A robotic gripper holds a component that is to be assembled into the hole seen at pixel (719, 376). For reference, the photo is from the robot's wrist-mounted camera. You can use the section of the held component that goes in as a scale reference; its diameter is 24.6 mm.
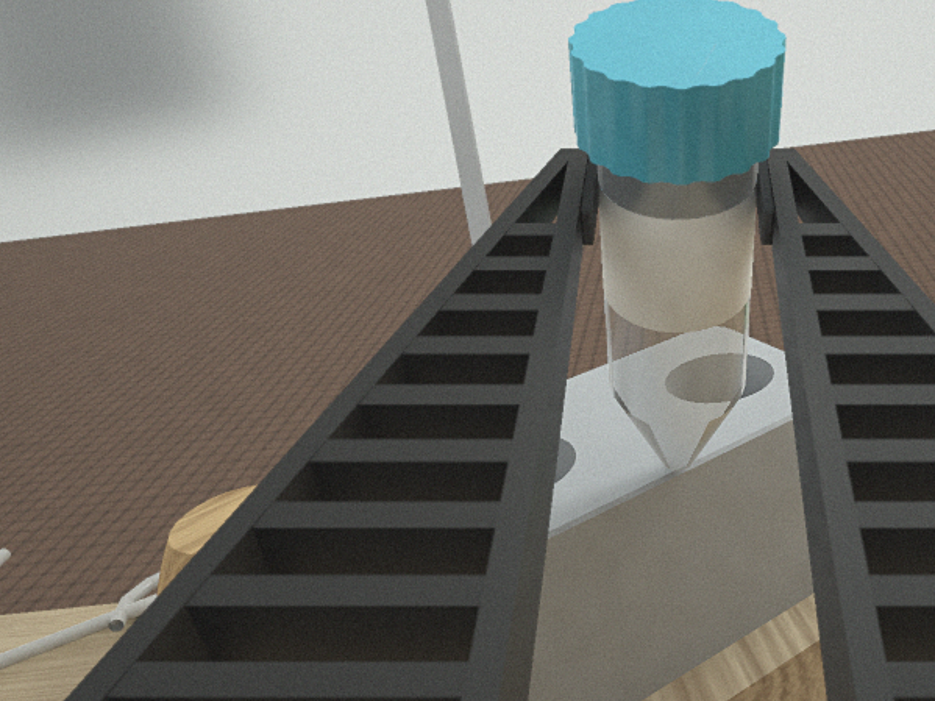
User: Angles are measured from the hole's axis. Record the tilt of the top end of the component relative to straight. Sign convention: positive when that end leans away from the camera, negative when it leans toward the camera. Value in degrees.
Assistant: -20°
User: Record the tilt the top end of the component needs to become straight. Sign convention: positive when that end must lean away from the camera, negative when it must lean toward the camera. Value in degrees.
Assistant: 20°
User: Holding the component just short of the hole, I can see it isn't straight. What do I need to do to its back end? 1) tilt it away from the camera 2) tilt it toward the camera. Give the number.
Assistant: 1
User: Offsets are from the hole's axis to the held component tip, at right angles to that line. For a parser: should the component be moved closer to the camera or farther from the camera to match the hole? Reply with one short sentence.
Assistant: It should be moved farther from the camera.
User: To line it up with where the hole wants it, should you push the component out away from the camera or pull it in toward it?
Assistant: Push out
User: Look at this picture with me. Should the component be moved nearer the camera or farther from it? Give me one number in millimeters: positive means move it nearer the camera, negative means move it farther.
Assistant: -37.8 mm
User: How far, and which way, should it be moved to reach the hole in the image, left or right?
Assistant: 11.0 mm right
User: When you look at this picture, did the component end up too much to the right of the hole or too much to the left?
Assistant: left
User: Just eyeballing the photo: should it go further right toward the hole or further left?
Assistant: It should go further right.
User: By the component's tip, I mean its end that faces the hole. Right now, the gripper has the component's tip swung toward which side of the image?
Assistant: Left
